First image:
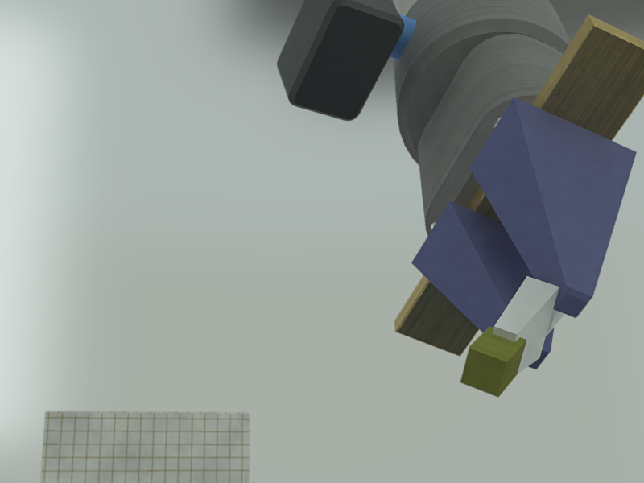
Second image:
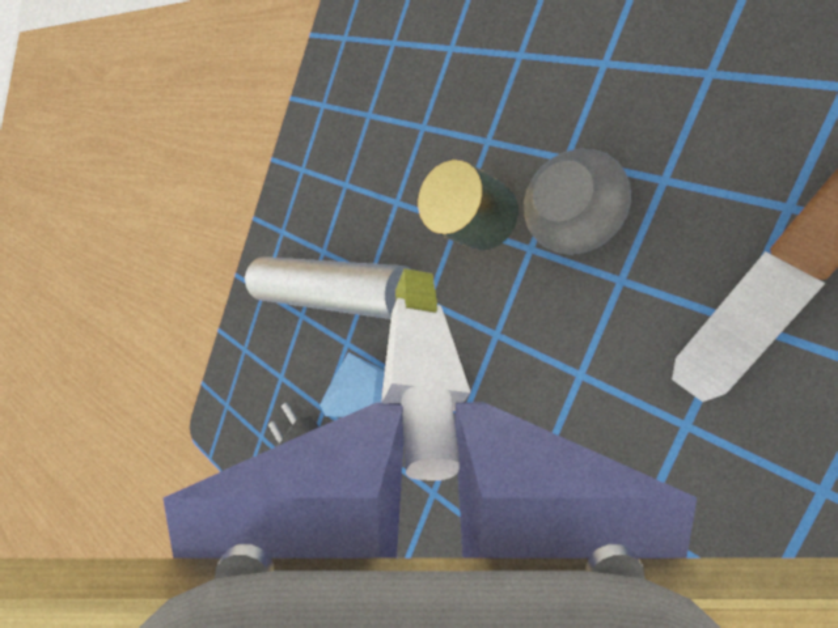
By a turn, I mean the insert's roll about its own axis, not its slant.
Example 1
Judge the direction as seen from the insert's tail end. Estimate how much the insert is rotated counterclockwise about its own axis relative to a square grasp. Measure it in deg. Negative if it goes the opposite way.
-19
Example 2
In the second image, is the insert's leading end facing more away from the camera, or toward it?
Away
